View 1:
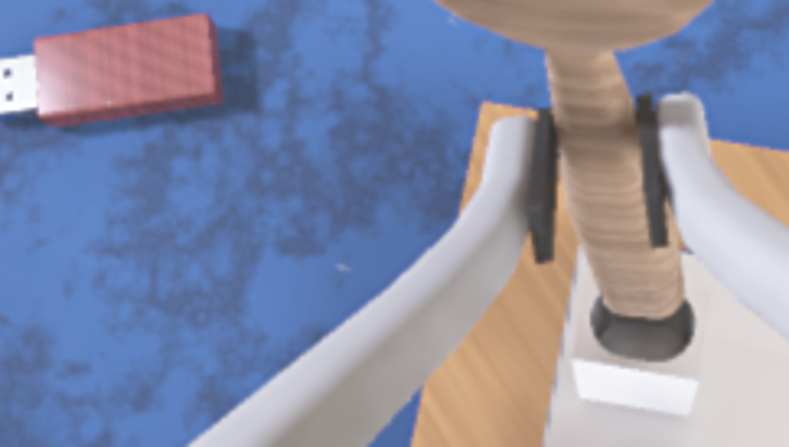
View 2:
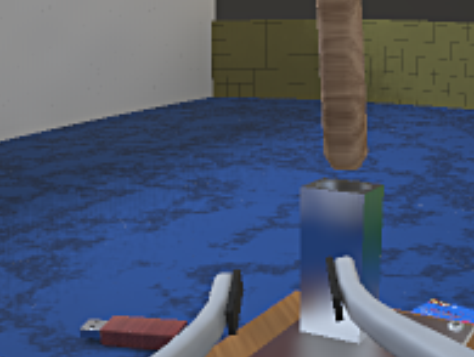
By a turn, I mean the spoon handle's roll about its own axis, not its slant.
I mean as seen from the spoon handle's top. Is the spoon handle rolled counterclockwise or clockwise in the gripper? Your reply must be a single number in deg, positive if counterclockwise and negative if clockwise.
-13
